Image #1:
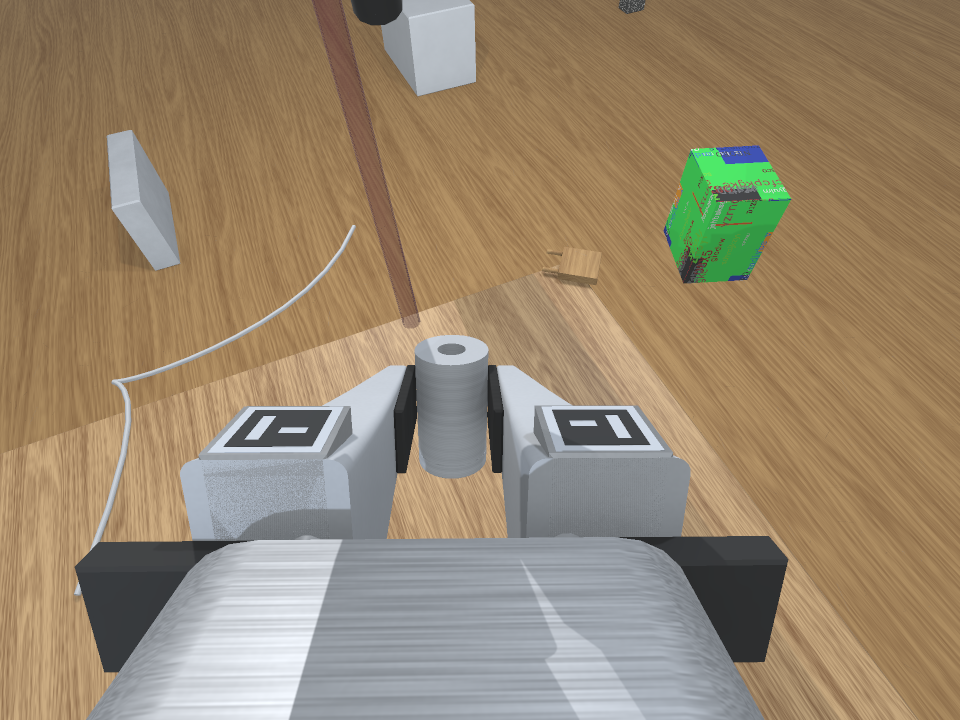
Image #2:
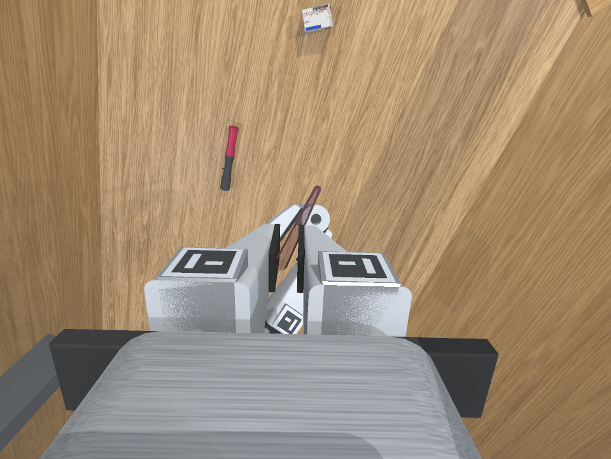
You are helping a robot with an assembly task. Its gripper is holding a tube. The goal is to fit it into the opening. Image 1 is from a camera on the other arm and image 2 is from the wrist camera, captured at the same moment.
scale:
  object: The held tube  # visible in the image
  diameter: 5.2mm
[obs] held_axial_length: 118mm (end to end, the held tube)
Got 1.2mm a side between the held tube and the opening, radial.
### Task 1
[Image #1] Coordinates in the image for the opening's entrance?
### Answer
(451, 349)

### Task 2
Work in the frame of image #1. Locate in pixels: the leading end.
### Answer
(411, 322)

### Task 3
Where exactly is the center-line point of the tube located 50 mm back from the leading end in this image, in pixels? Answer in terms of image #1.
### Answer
(370, 166)

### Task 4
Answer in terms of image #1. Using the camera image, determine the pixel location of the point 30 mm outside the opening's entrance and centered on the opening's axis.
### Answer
(450, 238)

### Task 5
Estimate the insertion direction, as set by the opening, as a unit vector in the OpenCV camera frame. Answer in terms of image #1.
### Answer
[-0.01, 0.90, 0.43]

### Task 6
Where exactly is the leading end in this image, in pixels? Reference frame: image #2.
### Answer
(317, 189)

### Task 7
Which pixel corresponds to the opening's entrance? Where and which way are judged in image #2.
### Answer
(316, 219)

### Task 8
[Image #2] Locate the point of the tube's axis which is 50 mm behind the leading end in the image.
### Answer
(306, 210)

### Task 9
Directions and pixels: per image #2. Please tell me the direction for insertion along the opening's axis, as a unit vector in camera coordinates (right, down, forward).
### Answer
[-0.19, -0.11, 0.98]

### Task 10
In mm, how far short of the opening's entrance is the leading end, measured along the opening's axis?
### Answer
1.2 mm

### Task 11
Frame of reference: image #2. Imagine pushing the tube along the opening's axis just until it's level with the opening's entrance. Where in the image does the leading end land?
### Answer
(316, 189)

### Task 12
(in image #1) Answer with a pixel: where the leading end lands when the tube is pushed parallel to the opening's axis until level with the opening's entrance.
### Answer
(411, 326)

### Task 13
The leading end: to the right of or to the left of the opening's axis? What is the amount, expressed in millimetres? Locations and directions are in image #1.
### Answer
Left, 11.0 mm

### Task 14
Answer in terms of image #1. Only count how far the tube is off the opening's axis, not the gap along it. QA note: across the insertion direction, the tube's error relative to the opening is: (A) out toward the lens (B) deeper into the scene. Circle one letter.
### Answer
B

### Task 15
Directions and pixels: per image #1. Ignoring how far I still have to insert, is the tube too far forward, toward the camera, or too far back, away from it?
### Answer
It's too far back.

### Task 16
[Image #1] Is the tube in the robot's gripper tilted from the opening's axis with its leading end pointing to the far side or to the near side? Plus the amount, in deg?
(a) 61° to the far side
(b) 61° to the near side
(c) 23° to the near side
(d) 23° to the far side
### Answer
d

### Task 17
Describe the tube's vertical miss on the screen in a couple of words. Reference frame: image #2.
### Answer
Too far up
